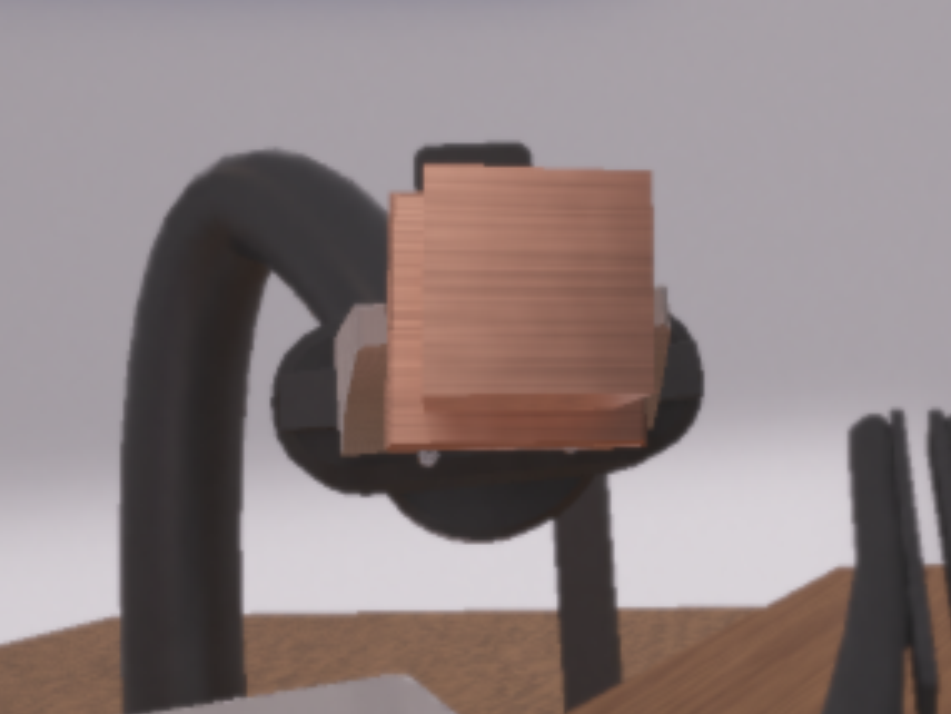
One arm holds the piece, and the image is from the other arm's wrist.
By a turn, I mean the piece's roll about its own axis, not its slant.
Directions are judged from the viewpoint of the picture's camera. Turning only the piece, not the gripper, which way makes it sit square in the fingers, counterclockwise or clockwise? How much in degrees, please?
counterclockwise, 4°
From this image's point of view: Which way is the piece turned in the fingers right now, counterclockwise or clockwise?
clockwise
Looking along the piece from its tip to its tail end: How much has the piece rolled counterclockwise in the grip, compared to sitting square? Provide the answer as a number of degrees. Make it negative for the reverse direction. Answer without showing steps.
-4
